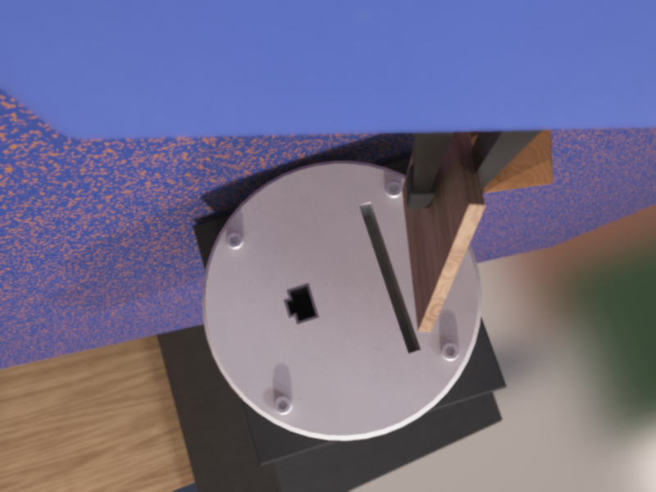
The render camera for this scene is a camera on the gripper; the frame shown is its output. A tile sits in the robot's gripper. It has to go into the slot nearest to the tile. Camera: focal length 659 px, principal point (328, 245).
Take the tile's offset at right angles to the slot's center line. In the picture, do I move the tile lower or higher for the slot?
Move it lower in the picture.
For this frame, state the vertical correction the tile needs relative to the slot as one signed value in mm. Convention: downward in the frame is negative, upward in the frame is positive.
-2.2 mm
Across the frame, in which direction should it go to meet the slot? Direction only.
left
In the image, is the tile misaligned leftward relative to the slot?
No
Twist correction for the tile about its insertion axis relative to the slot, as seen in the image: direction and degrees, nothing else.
counterclockwise 17°
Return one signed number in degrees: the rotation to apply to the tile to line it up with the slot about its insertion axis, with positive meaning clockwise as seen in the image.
-17
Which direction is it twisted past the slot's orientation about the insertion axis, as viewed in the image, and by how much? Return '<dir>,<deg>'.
clockwise,17
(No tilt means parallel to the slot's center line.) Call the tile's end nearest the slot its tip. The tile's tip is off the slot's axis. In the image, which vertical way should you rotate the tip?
Up
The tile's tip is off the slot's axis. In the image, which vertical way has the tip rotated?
Down
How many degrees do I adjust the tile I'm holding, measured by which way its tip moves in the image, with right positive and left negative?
9°
